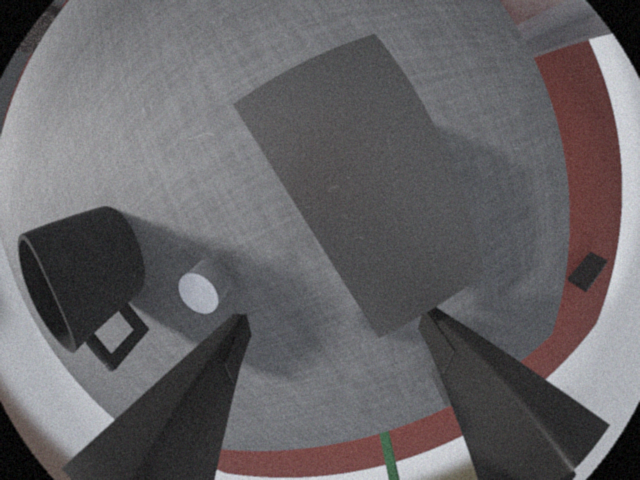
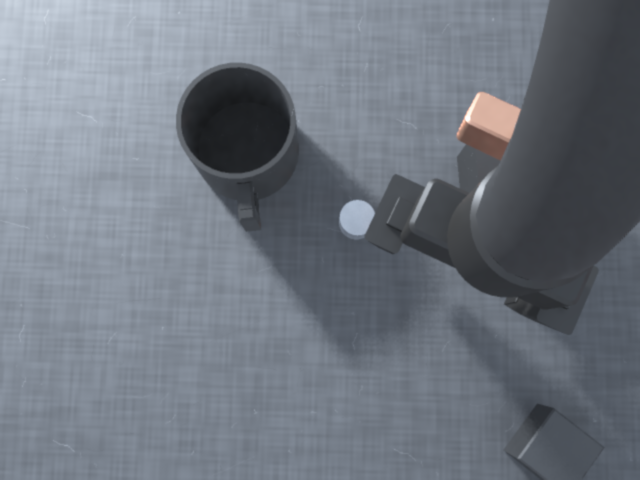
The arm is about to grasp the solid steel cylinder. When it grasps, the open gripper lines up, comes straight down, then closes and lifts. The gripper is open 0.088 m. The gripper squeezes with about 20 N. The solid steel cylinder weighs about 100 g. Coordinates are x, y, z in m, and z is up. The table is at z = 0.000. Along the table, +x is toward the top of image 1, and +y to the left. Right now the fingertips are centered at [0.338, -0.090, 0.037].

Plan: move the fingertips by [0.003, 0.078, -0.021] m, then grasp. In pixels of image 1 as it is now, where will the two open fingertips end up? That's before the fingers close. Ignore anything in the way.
[154, 289] and [274, 296]

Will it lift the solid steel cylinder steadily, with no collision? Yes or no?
Yes

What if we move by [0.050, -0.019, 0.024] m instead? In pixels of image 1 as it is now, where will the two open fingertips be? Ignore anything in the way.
[267, 246] and [505, 240]

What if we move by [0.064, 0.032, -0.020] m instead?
[191, 195] and [361, 186]

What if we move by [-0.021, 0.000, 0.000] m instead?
[255, 353] and [411, 346]

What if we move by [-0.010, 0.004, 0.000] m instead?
[246, 339] and [409, 334]
